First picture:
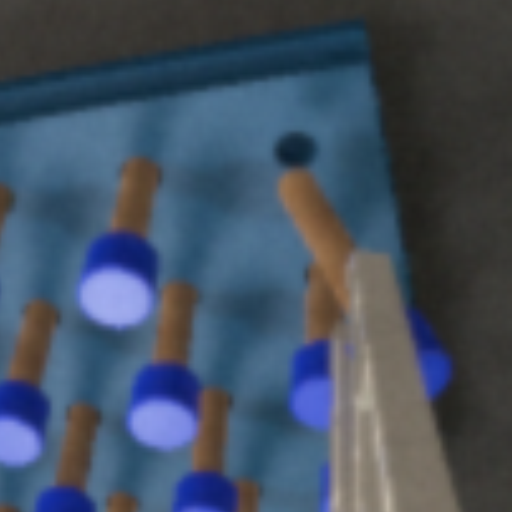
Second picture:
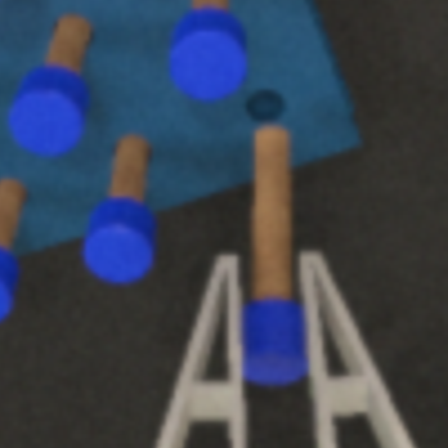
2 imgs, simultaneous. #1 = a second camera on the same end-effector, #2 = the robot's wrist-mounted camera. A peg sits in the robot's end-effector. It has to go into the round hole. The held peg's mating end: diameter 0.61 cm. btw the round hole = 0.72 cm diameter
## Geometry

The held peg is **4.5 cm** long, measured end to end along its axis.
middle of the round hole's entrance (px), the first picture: [296, 151]
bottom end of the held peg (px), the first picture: [294, 183]
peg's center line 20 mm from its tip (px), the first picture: [342, 264]
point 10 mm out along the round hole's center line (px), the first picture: [295, 185]
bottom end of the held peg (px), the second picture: [272, 135]
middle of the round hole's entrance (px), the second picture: [265, 107]
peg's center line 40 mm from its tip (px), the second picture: [272, 341]
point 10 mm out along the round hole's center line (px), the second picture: [267, 134]
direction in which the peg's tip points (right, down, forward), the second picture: [0.01, -0.81, 0.59]
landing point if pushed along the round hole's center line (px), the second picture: [270, 105]
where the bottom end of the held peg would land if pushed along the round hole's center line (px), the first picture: [295, 146]

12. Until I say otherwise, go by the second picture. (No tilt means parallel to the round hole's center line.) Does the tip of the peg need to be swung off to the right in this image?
No.

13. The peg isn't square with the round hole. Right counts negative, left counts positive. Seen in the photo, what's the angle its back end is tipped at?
3°

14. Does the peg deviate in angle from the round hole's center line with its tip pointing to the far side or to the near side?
near side

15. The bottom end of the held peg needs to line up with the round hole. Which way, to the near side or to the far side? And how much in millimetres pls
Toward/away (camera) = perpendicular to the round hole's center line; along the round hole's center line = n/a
far side, 0.2 mm
